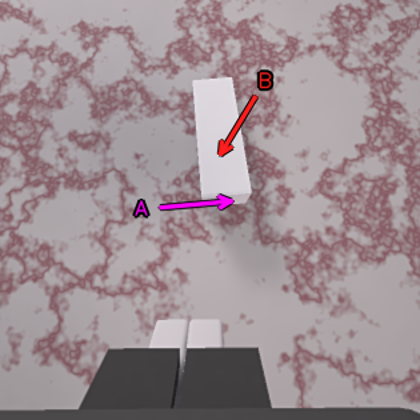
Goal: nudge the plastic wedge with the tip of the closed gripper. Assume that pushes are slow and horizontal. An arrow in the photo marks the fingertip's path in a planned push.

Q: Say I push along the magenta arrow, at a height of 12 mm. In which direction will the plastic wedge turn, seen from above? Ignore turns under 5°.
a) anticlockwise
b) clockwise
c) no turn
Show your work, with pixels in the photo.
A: The push goes from [161, 207] to [230, 201].
In the photo, it goes mostly right.
The center of mass is at [220, 153].
The push's line passes below the center of mass.
Pushing right, below the center of mass, turns it counterclockwise.
Answer: a
